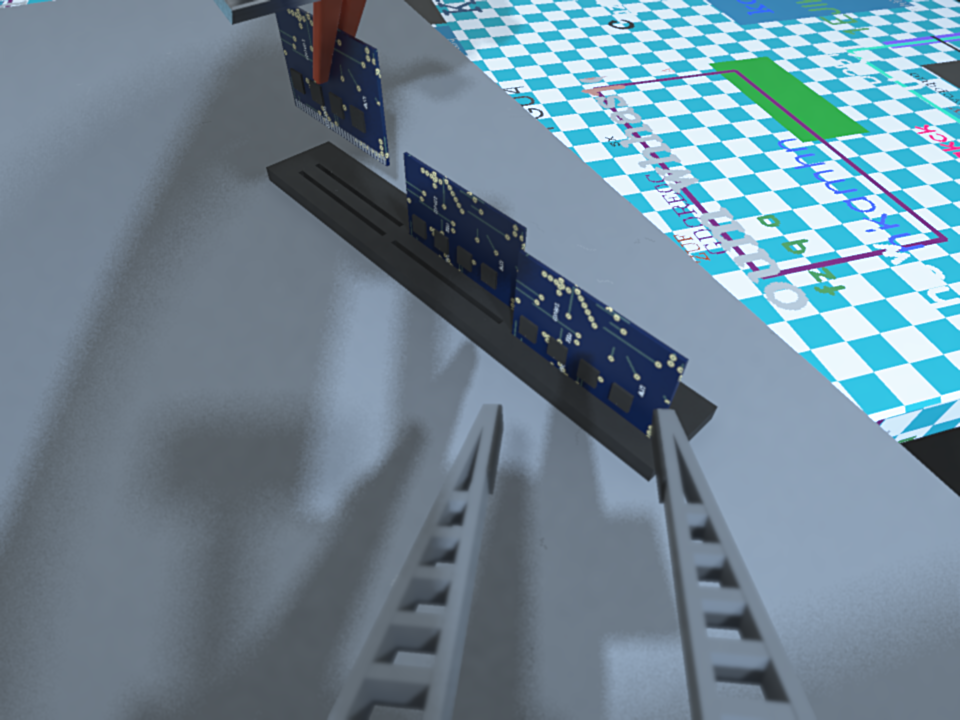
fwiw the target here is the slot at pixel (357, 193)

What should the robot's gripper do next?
Move the held circuit board 0.3 cm to the right and 0.7 cm away from the viewer. Then guide it straight in.
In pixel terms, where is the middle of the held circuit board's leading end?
(340, 134)
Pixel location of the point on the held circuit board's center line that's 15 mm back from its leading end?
(334, 99)
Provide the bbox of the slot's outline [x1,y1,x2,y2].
[315, 163, 403, 226]
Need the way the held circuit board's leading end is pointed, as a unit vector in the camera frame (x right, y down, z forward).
[-0.01, 0.65, 0.76]
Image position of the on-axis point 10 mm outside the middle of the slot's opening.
(354, 174)
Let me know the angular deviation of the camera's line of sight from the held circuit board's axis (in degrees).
61°
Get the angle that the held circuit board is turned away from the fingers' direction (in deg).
27°
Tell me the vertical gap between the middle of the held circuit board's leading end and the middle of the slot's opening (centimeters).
3.4 cm
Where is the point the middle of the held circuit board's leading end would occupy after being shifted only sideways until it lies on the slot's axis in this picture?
(346, 125)
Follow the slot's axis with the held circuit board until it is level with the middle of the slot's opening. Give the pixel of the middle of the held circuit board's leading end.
(351, 202)
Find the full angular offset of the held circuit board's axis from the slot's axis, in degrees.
1°
